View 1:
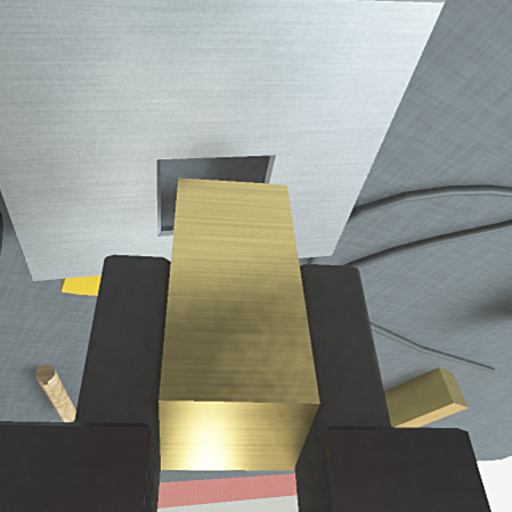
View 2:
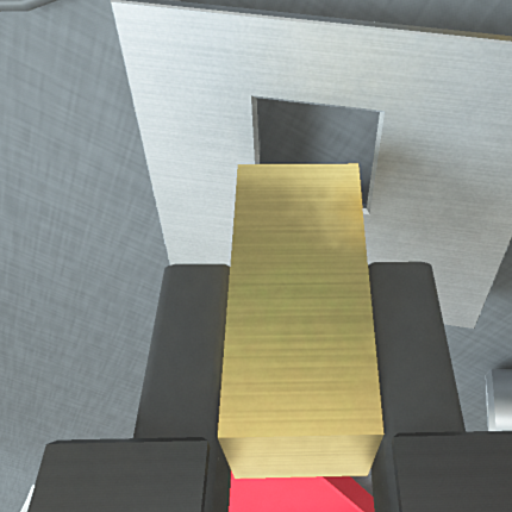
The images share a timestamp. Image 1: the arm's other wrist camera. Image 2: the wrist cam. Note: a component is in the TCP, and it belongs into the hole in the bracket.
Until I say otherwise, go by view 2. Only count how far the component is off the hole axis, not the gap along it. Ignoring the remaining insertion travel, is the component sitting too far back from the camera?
Yes.
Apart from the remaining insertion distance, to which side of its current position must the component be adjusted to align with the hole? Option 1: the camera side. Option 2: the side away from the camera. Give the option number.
1
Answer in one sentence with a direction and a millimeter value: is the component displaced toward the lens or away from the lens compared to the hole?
It is displaced 4.3 mm away from the lens.
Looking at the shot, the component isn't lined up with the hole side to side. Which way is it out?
Left
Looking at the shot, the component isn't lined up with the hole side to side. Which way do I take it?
Right
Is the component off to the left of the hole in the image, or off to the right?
It's off to the left.
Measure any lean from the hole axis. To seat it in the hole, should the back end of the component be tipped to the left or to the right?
left
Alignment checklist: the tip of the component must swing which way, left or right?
right
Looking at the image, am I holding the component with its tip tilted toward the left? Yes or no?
Yes
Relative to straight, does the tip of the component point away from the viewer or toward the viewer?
toward
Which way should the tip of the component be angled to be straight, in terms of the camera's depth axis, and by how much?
Away from the camera, 7°
